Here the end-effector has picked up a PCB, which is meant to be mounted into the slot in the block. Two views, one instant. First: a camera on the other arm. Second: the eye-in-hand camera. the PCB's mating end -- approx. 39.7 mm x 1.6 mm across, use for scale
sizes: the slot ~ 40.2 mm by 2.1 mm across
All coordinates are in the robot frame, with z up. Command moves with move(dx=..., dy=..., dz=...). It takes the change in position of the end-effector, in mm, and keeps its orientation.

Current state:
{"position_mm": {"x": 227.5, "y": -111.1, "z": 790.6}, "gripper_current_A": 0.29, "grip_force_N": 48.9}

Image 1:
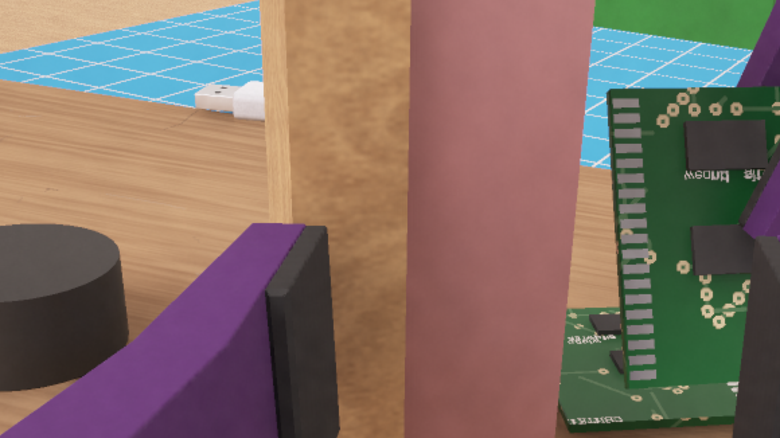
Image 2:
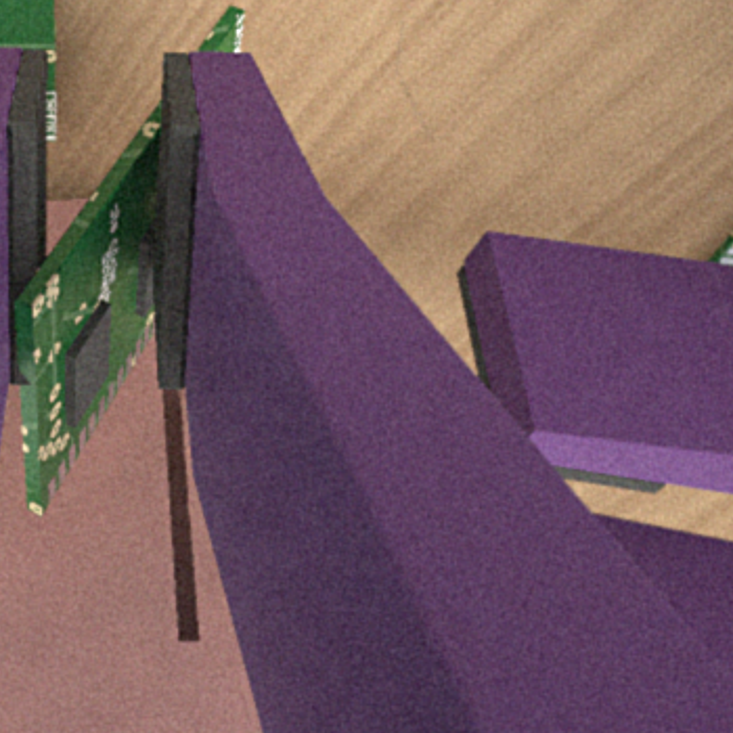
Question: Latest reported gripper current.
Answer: 0.29 A
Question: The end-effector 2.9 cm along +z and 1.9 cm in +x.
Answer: move(dx=19.0, dy=0.0, dz=29.0)
